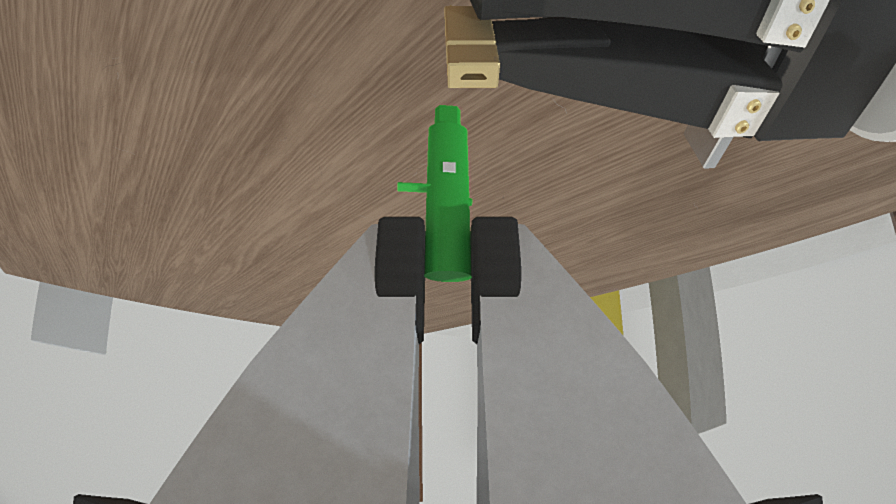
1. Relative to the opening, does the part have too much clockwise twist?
Yes.

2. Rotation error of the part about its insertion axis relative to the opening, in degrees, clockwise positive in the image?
+6

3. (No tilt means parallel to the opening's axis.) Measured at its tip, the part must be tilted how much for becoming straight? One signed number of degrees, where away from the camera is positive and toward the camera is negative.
+3°

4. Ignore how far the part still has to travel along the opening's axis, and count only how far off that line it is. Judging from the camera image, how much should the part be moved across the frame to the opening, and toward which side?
5 mm toward the right

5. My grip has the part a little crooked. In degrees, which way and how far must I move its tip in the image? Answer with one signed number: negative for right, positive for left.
2°
